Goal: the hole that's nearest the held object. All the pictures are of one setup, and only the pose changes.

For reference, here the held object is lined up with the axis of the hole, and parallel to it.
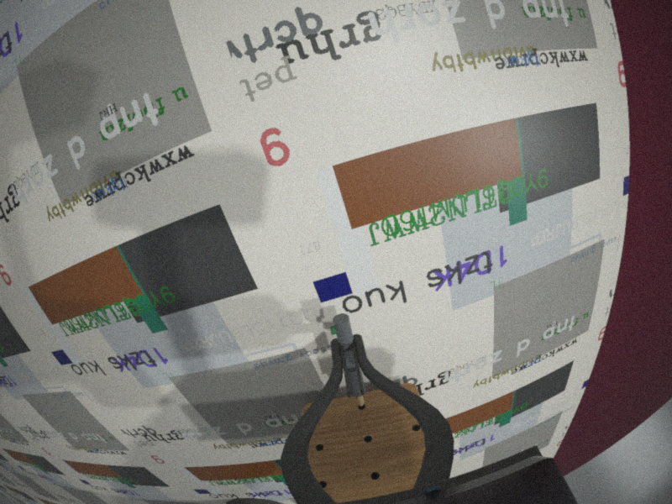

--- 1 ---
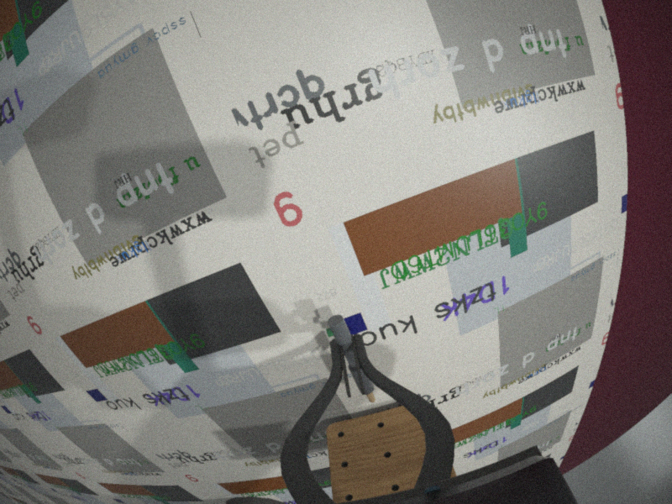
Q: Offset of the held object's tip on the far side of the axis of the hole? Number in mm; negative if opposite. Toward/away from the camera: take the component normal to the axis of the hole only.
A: -1.1
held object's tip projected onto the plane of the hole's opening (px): (381,426)
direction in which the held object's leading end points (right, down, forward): [0.33, 0.85, 0.41]
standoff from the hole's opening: 29.7 mm
